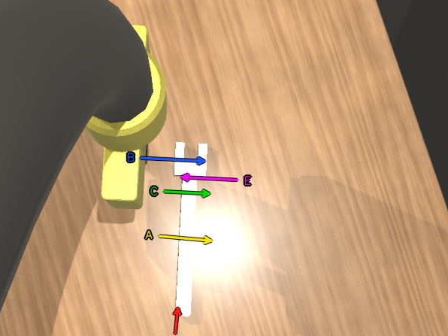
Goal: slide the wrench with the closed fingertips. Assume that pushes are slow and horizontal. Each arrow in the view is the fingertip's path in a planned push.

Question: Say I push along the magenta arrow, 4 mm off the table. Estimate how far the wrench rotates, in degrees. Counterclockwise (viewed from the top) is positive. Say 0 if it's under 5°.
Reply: 17
